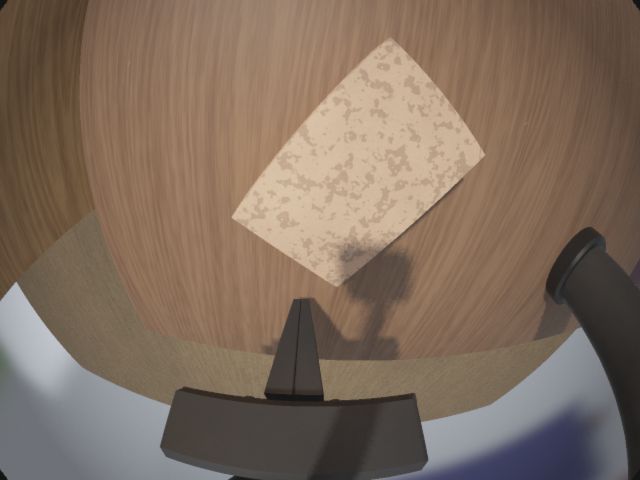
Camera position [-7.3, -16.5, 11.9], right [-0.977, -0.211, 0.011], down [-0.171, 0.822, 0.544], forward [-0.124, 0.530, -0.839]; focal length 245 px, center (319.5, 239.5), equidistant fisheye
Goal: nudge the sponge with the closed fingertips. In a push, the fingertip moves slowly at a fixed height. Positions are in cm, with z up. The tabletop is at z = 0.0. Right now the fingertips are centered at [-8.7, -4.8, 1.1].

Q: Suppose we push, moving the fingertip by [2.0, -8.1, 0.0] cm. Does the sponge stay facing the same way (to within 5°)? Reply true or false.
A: false

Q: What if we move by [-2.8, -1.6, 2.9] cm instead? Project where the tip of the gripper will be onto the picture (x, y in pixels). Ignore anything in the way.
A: [355, 329]

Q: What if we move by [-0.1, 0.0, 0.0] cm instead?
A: [303, 302]

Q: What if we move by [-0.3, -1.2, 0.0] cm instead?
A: [309, 290]

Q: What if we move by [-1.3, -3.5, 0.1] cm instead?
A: [333, 265]
